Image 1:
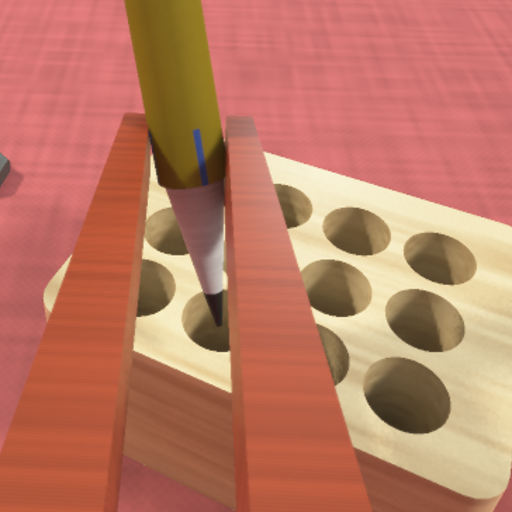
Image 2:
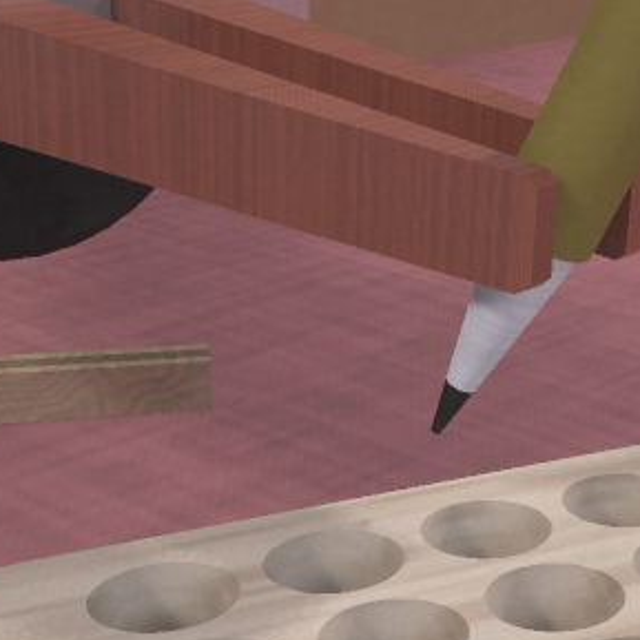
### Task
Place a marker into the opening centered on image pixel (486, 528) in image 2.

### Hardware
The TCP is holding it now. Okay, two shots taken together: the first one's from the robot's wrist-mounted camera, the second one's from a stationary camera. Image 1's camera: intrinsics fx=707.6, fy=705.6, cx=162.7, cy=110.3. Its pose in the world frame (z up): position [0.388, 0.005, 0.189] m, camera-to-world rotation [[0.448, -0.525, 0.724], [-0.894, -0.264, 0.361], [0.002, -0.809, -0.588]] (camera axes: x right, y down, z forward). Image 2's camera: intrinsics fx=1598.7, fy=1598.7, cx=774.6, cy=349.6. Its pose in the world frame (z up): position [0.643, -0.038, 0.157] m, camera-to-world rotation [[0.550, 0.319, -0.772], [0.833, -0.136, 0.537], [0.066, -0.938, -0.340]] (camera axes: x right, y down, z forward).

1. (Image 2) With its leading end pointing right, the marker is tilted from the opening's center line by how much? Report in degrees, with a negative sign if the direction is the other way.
-24.5
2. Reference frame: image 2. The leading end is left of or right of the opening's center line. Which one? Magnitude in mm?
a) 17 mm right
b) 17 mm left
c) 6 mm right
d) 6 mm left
d
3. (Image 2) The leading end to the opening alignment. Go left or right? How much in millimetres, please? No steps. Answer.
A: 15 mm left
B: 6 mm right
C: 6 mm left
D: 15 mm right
B
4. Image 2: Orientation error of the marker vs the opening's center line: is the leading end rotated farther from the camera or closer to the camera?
Farther
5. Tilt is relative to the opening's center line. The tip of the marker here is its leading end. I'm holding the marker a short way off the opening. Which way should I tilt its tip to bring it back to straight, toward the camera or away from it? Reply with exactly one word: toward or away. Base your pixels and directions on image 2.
toward
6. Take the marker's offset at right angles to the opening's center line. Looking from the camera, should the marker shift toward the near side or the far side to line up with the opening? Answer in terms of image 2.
Near side
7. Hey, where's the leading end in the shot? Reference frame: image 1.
[219, 324]
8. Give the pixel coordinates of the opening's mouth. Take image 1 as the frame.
[219, 319]
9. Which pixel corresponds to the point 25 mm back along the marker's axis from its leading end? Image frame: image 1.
[197, 202]
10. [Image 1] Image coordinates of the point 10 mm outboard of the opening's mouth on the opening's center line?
[222, 287]
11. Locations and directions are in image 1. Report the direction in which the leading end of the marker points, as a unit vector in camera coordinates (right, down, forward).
[0.17, 0.96, 0.21]
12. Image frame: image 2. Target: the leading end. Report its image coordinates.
[435, 430]
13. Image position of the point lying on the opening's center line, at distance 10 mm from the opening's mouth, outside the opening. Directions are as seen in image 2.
[487, 454]
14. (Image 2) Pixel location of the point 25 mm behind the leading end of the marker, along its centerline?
[522, 266]
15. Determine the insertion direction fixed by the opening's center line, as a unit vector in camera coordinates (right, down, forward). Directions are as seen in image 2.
[-0.07, 0.94, 0.34]
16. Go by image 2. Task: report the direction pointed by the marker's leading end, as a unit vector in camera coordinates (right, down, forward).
[-0.49, 0.80, 0.34]
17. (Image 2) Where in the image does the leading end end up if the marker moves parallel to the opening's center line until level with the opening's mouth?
[436, 504]
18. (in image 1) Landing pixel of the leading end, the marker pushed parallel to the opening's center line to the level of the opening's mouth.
[216, 357]
